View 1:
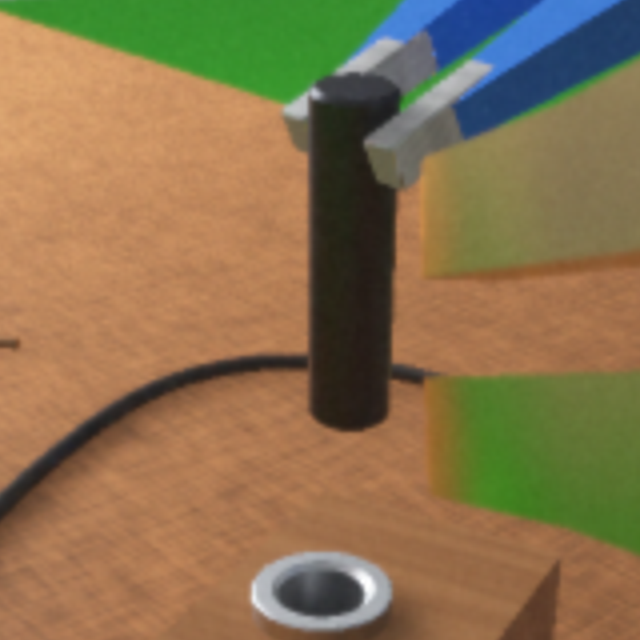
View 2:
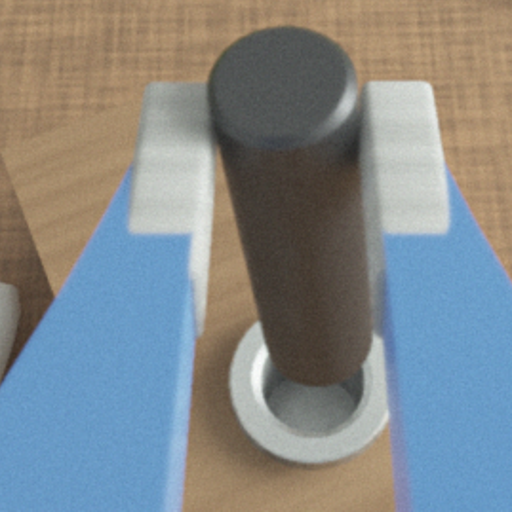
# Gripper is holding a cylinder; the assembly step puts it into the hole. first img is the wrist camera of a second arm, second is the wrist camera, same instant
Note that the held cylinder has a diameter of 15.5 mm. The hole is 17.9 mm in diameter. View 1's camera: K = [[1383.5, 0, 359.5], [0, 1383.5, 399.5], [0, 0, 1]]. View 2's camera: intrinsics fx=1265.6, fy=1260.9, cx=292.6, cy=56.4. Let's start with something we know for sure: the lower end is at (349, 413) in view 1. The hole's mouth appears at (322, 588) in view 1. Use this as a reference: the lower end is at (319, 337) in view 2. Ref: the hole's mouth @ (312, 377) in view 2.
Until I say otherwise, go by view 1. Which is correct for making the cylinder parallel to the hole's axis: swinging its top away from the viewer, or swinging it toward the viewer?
away
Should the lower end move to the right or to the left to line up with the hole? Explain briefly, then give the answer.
Lower end at (349, 413), hole at (322, 588)
Gap along the axis ≈ 36.9 mm
Pushed straight in, it lands at (346, 577)
Its miss has a component of 23.6 px to the right
Scale that way ≈ 4.98 px/mm
Offset = 23.6 / 4.98 = 4.7 mm
So: left
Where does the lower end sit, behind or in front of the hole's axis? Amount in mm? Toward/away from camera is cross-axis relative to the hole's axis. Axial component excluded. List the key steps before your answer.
View 1: lower end at (349, 413), hole at (322, 588)
View 2: lower end at (319, 337), hole at (312, 377)
Let g be the gap along the axis, d the offset away from view 1's camera, and s the offset to the right in view 1
s ≈ 4.7 mm
In view 1 it looks 33.1 mm out along the axis: 0.84 g + 0.55 d - 0.01 s = 33.1
In view 2 it looks 0.6 mm across the axis (right is positive): 0.82 d - 0.57 s = 0.6
Solving: g = 36.8 mm, d = 4.0 mm
So: 4.0 mm behind
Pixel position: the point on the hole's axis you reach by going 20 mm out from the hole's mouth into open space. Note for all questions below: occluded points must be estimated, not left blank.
(323, 500)
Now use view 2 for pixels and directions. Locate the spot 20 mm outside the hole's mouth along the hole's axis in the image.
(314, 336)
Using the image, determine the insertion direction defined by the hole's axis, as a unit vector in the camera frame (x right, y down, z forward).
[0.00, 0.54, 0.84]
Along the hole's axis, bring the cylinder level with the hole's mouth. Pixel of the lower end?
(314, 414)
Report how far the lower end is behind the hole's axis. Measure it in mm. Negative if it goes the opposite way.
-6.2
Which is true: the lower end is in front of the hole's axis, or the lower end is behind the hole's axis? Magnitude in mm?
6.2 mm in front
